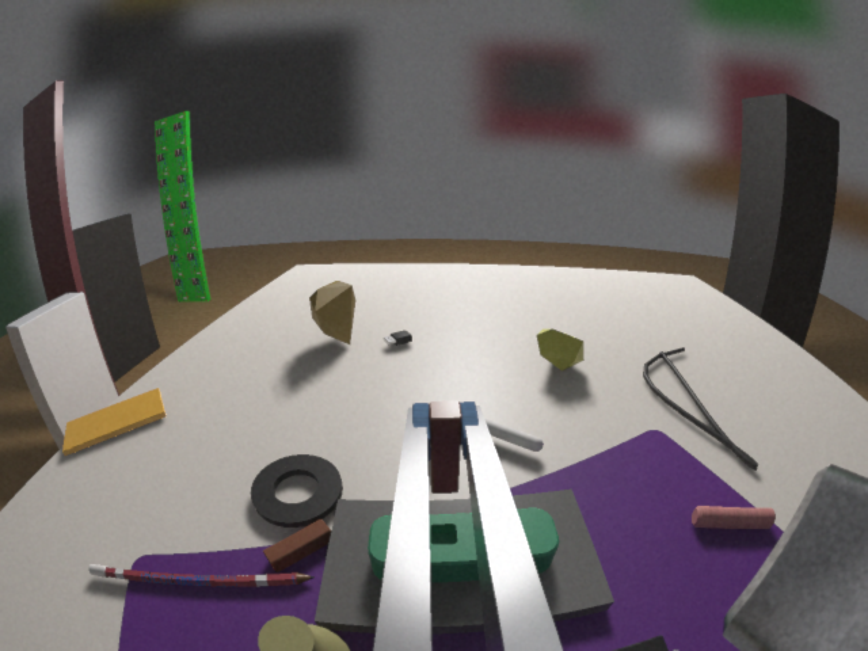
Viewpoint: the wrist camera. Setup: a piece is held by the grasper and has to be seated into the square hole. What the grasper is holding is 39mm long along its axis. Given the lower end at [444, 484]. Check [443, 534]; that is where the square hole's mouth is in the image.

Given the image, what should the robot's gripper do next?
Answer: It's lined up and straight, so guide it straight in.
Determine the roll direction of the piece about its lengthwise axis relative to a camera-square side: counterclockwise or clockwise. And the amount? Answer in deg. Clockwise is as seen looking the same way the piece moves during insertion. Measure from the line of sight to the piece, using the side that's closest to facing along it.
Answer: Counterclockwise, 3 deg
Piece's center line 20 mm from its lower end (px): [444, 449]
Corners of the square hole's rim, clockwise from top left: [430, 524], [456, 523], [457, 543], [430, 544]
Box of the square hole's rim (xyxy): [430, 523, 457, 544]
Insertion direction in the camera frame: [0.01, 0.92, 0.40]
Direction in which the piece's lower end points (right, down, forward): [0.01, 0.92, 0.40]
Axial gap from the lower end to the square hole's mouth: 36.4 mm
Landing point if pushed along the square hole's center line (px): [443, 534]
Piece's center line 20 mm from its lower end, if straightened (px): [444, 449]
